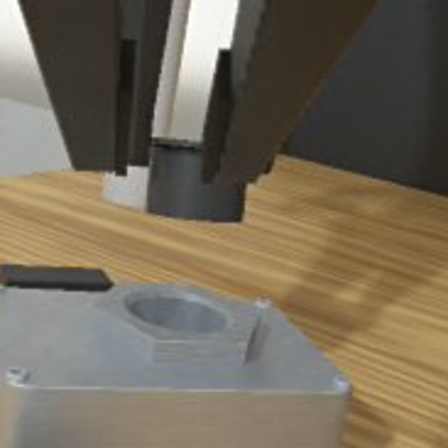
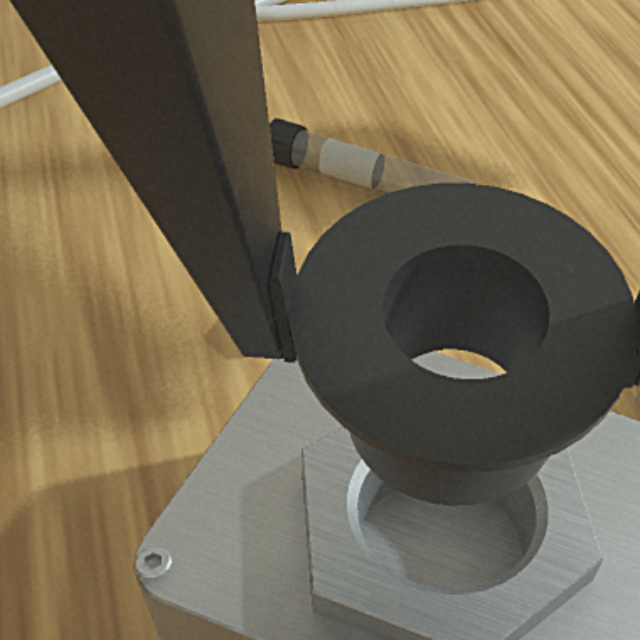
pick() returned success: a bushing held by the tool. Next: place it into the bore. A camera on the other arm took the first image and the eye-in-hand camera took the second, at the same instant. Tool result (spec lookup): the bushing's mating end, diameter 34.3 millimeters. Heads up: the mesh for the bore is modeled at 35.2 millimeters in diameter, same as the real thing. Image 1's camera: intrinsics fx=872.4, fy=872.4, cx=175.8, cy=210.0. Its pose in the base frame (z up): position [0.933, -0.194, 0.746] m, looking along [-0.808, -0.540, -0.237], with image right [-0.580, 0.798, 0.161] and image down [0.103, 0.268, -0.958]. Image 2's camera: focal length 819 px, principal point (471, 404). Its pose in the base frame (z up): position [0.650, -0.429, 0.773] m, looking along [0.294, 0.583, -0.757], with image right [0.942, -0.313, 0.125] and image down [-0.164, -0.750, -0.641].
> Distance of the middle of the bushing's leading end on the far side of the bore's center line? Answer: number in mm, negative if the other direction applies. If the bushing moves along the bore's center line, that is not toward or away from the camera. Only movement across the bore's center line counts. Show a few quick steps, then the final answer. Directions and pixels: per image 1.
Image 1: lower end at (194, 216), bore at (178, 309)
Image 2: lower end at (453, 407), bore at (448, 502)
Let g be the gap along the axis, d the offset away from image 1's camera, and s the offset to the right in image 1
s ≈ -0.4 mm
In image 1 it looks 32.7 mm out along the axis: 0.94 g + 0.34 d = 32.7
In image 2 it looks 15.0 mm out along the axis: 0.56 g - 0.71 d + 0.43 s = 15.0
Solving: g = 33.1 mm, d = 4.7 mm
=> 4.7
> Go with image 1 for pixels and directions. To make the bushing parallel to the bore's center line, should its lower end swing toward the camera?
no
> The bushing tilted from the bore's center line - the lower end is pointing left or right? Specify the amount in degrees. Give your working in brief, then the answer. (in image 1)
Lower end at (194, 216)
20 mm back along its center line: (199, 158)
If it were straight, that would be at (203, 159)
The difference has a component of 4.3 px left
At about 2.92 px/mm, that's 4.3 / 2.92 = 1.5 mm
Its top leans asin(1.5 / 20) = 4° that way, so its lower end points right
=> 4 deg right
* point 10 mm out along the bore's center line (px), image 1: (183, 283)
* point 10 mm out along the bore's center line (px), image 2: (454, 472)
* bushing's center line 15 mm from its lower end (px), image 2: (460, 354)
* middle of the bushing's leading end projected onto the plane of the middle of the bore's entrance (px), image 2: (435, 517)
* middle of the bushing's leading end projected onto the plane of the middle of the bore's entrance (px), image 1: (178, 305)
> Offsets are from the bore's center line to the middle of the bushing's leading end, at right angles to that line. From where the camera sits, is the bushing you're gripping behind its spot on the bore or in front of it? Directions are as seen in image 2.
In front
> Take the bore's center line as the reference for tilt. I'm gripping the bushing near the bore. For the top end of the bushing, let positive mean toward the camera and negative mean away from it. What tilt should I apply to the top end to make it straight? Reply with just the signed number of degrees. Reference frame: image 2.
-10
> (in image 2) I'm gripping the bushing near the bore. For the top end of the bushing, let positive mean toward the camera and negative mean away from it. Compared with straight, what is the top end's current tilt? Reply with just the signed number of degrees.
10
